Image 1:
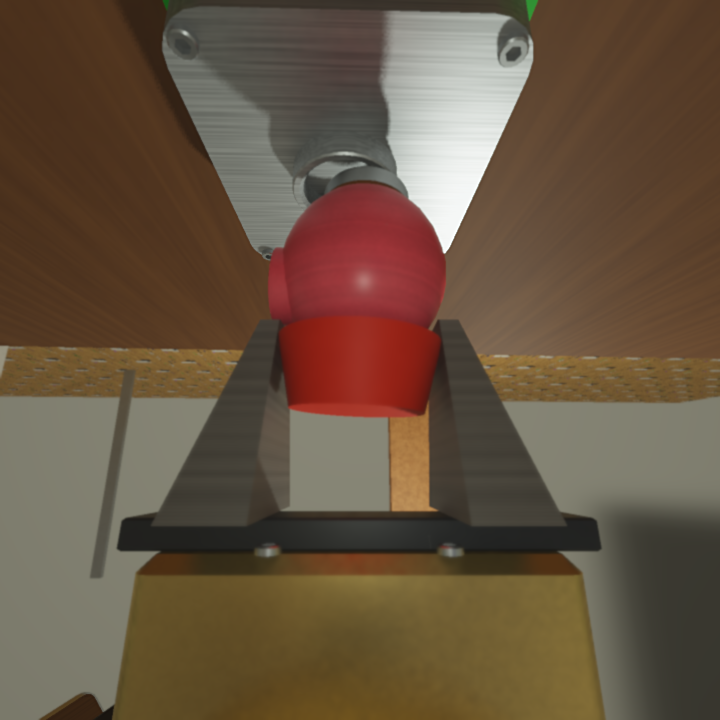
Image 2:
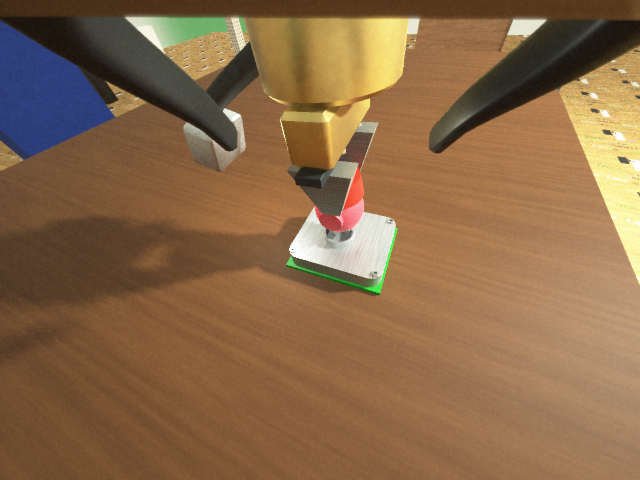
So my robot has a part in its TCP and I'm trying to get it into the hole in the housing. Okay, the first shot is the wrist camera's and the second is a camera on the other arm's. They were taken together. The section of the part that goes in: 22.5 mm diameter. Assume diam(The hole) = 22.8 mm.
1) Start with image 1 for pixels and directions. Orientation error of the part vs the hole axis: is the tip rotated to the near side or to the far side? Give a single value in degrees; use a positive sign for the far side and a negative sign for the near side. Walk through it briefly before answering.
Tip at (366, 195)
50 mm back along its center line: (358, 378)
If it were straight, that would be at (367, 377)
The difference has a component of 1.3 px to the far side
At about 0.89 px/mm, that's 1.3 / 0.89 = 1.5 mm
Its rear end leans asin(1.5 / 50) = 2° that way, so its tip points to the near side
Answer: -2
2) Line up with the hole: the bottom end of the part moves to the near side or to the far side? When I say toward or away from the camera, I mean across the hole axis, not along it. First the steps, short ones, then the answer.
Image 1: tip at (366, 195), hole at (345, 194)
Image 2: tip at (339, 225), hole at (339, 231)
Let g be the gap along the axis, d the offset away from image 1's camera, and s the offset to the right in image 1
s ≈ 5.8 mm
In image 1 it looks 0.0 mm out along the axis: 0.78 g + 0.63 d - 0.02 s = 0.0
In image 2 it looks 0.7 mm across the axis (right is positive): 0.93 d + 0.36 s = 0.7
Solving: g = 1.4 mm, d = -1.5 mm
Answer: Far side
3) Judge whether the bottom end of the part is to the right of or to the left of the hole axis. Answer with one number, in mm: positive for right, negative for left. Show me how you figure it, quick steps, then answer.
Tip at (366, 195), hole at (345, 194)
Gap along the axis ≈ 1.3 mm
Pushed straight in, it lands at (366, 191)
Its miss has a component of 21.4 px right
Scale that way ≈ 3.69 px/mm
Offset = 21.4 / 3.69 = 5.8 mm
Answer: 5.8
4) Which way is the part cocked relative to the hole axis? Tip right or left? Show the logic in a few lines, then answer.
Tip at (366, 195)
50 mm back along its center line: (358, 378)
If it were straight, that would be at (367, 377)
The difference has a component of 9.4 px left
At about 4.24 px/mm, that's 9.4 / 4.24 = 2.2 mm
Its rear end leans asin(2.2 / 50) = 3° that way, so its tip points right
Answer: Right
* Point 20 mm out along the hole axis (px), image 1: (344, 260)
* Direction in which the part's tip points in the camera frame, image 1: [0.04, -0.97, 0.23]
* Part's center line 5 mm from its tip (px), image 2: (339, 222)
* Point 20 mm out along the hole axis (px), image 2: (338, 215)
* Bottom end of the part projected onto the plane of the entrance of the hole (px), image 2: (339, 226)
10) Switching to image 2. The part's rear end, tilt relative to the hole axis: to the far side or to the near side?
Near side
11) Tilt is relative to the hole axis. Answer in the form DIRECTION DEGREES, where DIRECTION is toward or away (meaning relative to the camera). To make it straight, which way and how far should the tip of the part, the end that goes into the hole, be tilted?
toward 3
